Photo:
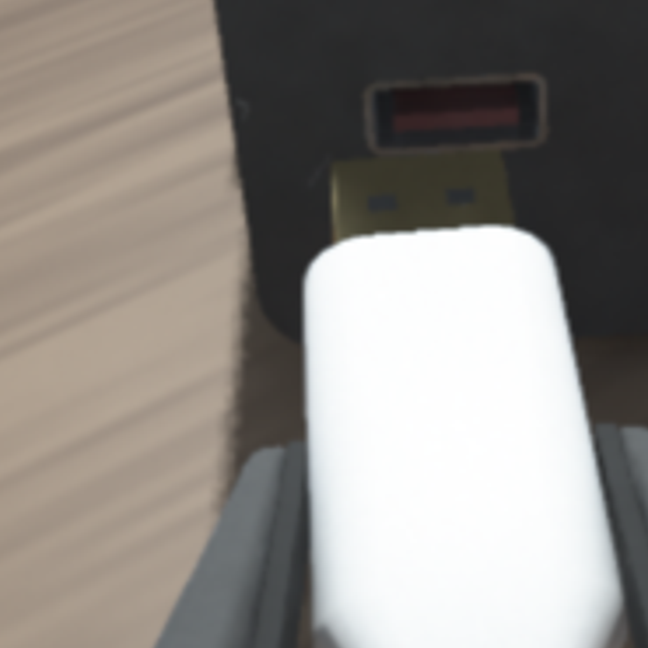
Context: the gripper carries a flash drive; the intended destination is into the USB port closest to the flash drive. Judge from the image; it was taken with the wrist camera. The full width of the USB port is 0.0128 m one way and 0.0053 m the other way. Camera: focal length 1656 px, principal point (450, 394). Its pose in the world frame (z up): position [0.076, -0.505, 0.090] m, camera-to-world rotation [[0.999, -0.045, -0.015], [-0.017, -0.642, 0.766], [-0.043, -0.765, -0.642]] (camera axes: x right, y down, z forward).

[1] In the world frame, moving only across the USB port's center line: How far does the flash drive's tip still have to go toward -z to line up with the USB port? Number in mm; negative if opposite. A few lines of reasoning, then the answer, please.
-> Move to the right ≈ 3.1 mm, along [1.00, 0.02, 0.00]
Move further from the camera ≈ 1.4 mm, along [0.00, 0.00, -1.00]
z: 3.1 × 0.0 + 1.4 × -1.0 = -1.4 mm
So: 1.4
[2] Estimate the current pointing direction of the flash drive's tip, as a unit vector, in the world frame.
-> [-0.06, 1.00, 0.03]
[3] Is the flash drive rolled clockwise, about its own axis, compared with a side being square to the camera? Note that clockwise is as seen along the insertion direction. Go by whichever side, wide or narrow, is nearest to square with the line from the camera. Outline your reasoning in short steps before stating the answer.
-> Across its tip, its midline runs from (333, 186) to (502, 173)
Square to the camera, that would run from (333, 189) to (501, 170)
So it's rolled about 2° clockwise
So: Yes
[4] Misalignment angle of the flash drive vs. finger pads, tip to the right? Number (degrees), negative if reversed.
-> -2
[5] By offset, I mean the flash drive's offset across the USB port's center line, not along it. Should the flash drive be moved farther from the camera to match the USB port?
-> Yes
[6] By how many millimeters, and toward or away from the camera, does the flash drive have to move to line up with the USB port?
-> 1.4 mm away from the camera.
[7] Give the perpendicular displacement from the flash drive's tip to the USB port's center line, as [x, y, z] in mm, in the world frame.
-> [3.1, 0.1, -1.4]
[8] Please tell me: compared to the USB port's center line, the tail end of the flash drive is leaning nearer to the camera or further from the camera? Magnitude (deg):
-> Further, 2°
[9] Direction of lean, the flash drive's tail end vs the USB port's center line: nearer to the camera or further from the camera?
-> Further
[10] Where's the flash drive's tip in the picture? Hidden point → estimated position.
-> (417, 179)
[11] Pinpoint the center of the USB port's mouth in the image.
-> (456, 114)
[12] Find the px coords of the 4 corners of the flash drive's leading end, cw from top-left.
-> (330, 159), (501, 146), (502, 199), (336, 212)
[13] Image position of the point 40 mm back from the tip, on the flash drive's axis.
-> (467, 607)
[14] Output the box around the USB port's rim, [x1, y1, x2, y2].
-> [370, 79, 540, 149]
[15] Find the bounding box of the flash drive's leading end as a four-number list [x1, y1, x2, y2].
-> [330, 146, 502, 212]
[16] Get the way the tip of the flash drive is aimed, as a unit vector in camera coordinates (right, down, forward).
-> [-0.08, -0.66, 0.75]
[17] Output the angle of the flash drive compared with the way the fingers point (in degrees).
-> 20°
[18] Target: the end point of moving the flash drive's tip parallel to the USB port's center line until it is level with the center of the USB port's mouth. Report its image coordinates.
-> (414, 101)
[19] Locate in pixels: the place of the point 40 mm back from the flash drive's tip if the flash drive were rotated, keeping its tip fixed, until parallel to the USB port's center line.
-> (434, 593)
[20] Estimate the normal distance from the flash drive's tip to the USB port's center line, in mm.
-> 3.4 mm
